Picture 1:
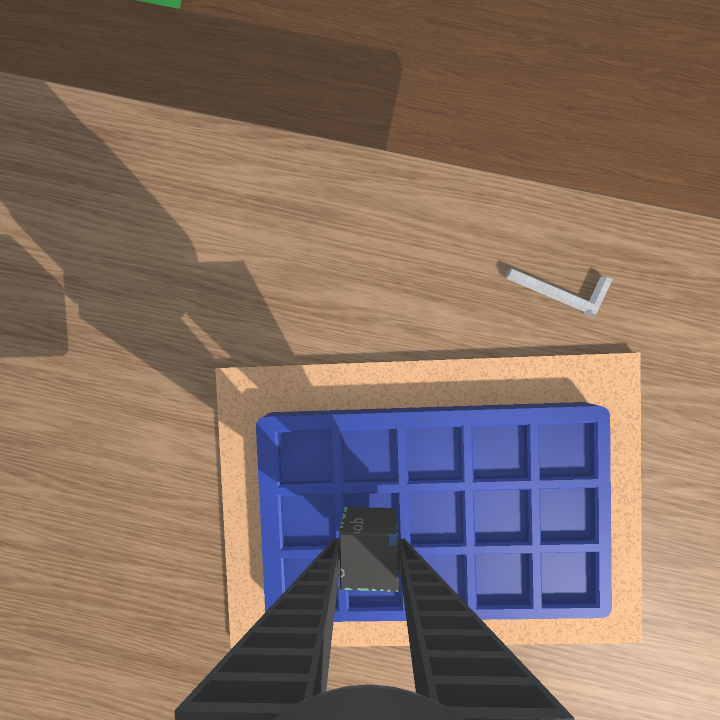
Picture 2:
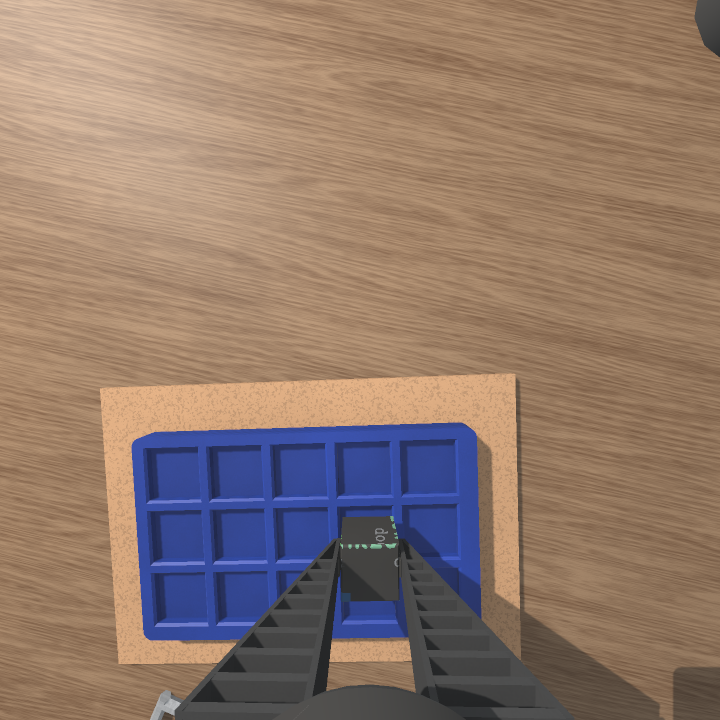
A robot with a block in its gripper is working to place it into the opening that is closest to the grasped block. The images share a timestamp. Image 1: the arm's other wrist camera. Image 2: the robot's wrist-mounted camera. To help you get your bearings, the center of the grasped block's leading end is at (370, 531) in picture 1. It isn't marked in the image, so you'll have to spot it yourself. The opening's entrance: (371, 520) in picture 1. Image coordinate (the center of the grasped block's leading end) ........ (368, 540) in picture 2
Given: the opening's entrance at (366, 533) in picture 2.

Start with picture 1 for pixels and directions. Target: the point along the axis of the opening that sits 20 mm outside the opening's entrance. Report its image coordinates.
(372, 543)

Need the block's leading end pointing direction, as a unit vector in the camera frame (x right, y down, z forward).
[0.06, -0.03, 1.00]

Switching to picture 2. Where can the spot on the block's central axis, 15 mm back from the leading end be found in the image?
(369, 559)

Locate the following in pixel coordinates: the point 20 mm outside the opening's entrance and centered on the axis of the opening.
(366, 558)

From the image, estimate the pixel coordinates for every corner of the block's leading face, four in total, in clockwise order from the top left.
(344, 517), (391, 516), (392, 562), (344, 563)

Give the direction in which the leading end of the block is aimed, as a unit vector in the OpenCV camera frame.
[-0.01, -0.04, 1.00]

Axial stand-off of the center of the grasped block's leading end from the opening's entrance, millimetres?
7.9 mm

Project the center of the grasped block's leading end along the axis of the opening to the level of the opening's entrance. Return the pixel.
(368, 531)

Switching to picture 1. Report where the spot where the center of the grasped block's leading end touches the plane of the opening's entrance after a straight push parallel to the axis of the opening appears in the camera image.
(369, 522)

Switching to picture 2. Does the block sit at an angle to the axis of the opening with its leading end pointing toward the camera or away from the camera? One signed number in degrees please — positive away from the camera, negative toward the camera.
0

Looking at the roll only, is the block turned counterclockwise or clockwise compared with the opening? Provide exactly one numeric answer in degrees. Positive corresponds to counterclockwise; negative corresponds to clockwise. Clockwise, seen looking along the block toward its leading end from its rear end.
-1

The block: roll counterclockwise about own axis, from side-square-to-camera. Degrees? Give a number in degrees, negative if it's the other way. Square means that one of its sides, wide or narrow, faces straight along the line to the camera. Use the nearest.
-3

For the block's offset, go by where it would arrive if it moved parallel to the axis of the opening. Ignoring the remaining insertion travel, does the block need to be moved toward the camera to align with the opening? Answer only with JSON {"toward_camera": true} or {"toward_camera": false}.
{"toward_camera": false}

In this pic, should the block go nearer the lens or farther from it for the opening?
Farther

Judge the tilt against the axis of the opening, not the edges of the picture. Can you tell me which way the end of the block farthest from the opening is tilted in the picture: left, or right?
Right

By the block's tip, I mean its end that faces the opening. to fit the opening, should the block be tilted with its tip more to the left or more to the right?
right
